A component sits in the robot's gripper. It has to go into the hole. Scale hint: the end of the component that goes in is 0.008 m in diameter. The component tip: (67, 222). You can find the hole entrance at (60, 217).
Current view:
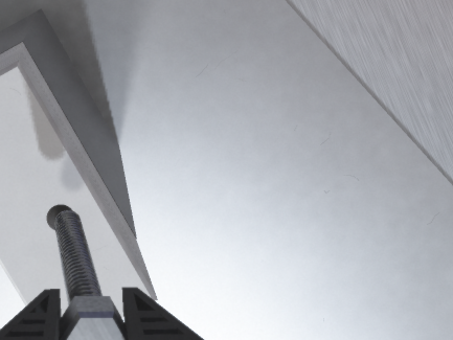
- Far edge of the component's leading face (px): (68, 235)
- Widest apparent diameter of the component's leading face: 26 px
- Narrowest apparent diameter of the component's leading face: 25 px
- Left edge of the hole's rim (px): (46, 219)
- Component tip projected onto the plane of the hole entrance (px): (66, 210)
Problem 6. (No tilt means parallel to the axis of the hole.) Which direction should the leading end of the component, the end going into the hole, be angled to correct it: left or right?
right
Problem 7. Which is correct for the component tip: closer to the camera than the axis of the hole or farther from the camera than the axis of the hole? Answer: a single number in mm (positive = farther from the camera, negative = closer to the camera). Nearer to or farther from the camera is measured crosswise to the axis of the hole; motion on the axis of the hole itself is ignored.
-2.3
